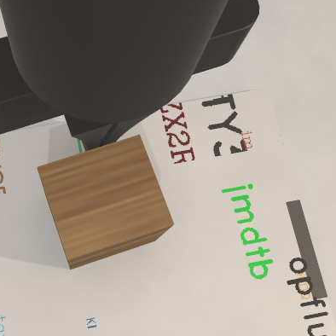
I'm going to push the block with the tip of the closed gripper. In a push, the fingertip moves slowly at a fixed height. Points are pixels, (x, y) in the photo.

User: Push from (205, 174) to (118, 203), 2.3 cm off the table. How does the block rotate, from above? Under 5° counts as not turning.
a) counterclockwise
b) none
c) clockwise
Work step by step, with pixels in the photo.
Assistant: In the photo, it goes mostly left.
The center of mass is at (102, 207).
The push's line passes through the center of mass.
Pushing left, through the center of mass, slides it with almost no turn.
Answer: b
